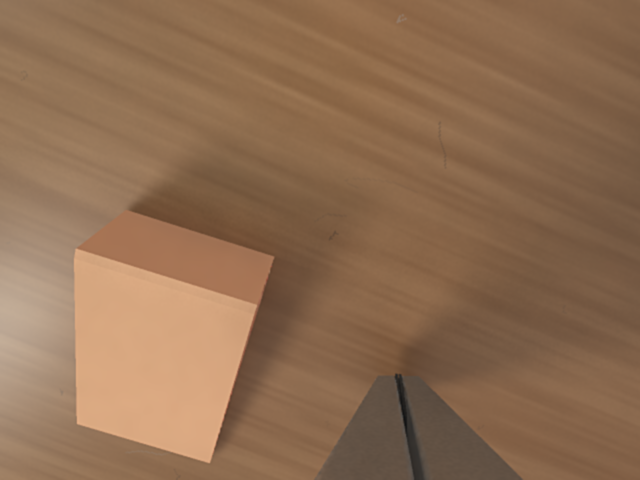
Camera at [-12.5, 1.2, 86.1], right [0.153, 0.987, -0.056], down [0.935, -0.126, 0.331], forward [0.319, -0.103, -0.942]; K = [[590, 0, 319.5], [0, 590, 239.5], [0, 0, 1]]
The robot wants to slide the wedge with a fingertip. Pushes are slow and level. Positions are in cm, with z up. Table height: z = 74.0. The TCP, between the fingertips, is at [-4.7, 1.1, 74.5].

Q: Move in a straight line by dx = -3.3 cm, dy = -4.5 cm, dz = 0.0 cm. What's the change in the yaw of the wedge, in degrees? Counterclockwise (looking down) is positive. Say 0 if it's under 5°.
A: 35
